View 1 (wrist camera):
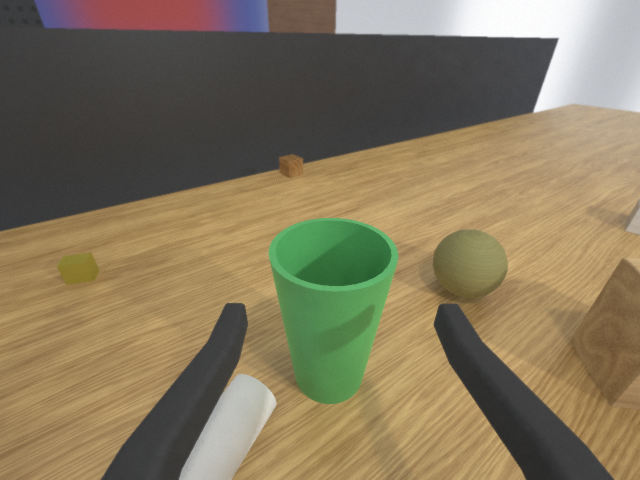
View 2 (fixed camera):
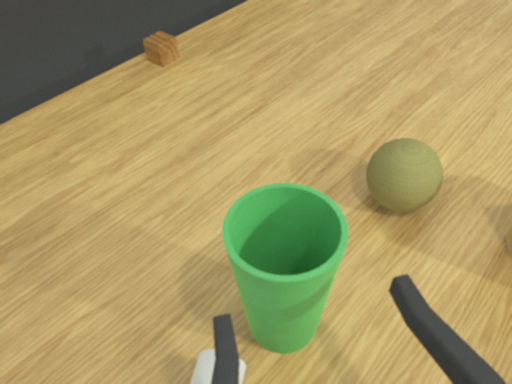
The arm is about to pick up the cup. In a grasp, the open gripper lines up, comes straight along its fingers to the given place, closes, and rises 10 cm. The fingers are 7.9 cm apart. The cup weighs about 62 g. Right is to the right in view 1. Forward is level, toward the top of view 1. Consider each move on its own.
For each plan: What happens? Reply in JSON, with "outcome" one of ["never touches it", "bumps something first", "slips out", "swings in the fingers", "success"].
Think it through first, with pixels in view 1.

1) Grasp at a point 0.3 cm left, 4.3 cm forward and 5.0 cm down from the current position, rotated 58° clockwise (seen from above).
Open fingertips: (298, 285) and (370, 369)
Their height above the table: 5.1 cm
Way in: clear.
The fingers overlap it by 2.8 cm from their tips.
Width at the pads: 5.7 cm
Once gripped, the pads press on it about 5° from head-on.
Weight: about 62 g
Center of mass: (330, 320)
The pads can hold that.
Answer: {"outcome": "success"}

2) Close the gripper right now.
Open fingertips: (246, 315) and (435, 315)
Their height above the table: 10.1 cm
Way in: clear.
Between the pads: nothing. They close 1.1 cm short of it.
Answer: {"outcome": "never touches it"}
